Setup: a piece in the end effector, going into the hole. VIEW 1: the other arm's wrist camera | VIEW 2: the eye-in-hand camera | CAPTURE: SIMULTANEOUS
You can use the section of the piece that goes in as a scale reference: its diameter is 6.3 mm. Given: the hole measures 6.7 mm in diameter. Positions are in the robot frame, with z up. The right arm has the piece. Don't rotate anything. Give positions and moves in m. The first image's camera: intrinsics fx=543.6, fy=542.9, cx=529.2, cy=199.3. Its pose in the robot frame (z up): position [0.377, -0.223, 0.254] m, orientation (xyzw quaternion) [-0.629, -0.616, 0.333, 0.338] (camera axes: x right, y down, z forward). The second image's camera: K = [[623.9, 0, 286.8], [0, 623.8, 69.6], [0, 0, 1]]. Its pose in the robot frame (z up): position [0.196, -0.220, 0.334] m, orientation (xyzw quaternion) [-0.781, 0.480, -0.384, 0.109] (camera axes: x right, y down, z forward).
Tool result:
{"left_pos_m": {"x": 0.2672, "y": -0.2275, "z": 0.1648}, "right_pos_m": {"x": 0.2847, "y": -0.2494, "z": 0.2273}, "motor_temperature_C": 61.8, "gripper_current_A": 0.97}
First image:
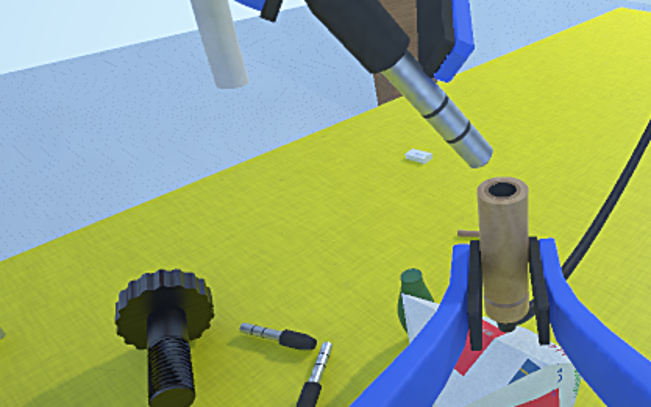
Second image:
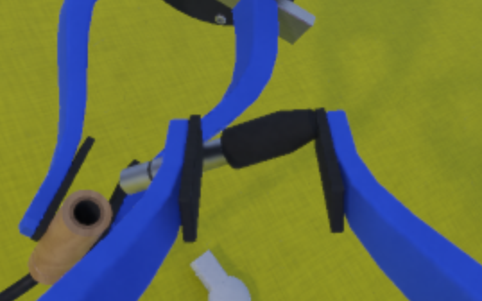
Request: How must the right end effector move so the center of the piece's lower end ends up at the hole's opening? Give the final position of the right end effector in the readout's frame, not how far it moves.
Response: {"x": 0.2790, "y": -0.2457, "z": 0.2159}
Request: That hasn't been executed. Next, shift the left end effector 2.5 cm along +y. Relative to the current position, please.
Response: {"x": 0.0000, "y": 0.0250, "z": 0.0000}
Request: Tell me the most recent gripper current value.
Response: 0.97 A
